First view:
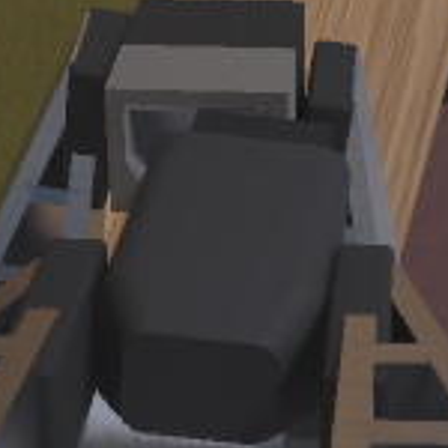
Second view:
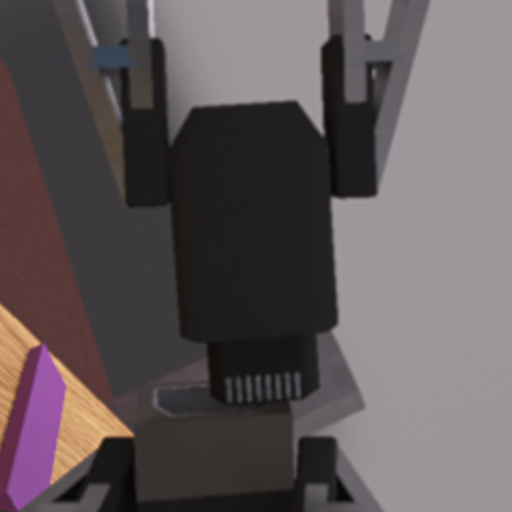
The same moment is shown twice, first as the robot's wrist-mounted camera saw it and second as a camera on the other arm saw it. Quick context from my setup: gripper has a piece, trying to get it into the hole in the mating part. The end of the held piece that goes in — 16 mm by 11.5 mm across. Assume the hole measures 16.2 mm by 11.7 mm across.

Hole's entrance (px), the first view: (198, 153)
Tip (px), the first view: (261, 157)
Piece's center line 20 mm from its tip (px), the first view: (235, 254)
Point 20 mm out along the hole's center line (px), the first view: (171, 254)
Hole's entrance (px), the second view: (212, 398)
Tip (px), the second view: (265, 391)
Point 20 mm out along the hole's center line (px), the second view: (207, 263)
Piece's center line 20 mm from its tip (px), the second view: (256, 255)
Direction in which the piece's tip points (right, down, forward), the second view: [0.06, 0.99, 0.08]
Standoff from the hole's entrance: 1 mm
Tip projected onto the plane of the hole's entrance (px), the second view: (265, 395)
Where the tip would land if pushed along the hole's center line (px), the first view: (262, 154)
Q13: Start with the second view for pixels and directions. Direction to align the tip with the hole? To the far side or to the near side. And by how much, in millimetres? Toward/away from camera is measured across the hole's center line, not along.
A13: 0 mm
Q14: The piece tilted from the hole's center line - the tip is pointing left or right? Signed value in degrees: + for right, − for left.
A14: 2.1
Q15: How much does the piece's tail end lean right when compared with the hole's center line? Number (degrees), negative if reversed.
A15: -2.1
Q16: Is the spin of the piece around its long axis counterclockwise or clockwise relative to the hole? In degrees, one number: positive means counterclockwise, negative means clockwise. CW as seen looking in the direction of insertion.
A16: -4.8
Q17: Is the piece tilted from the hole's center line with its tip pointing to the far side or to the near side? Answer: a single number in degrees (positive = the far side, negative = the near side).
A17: -1.8
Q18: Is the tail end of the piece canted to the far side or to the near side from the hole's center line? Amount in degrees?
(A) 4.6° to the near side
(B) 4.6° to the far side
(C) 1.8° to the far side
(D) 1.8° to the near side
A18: C
